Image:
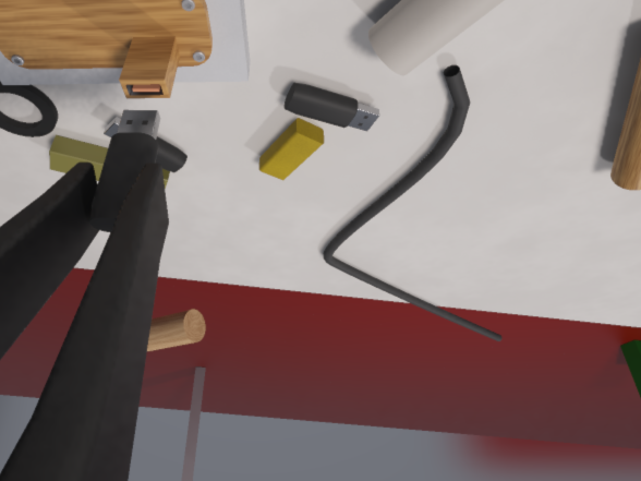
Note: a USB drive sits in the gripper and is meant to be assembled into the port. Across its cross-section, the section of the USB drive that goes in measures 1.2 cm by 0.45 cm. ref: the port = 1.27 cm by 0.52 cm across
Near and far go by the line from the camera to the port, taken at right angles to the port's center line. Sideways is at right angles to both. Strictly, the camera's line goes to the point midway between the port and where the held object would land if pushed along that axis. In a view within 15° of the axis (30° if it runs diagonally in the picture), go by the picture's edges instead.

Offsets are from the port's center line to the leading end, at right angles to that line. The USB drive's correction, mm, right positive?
-1 mm

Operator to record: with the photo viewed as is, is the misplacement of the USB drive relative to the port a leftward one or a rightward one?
Rightward

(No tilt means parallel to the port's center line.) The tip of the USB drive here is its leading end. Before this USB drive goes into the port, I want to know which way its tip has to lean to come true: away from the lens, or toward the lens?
Away from the lens

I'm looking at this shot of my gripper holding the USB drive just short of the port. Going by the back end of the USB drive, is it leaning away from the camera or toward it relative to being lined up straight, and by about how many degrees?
Away from the camera, 3°
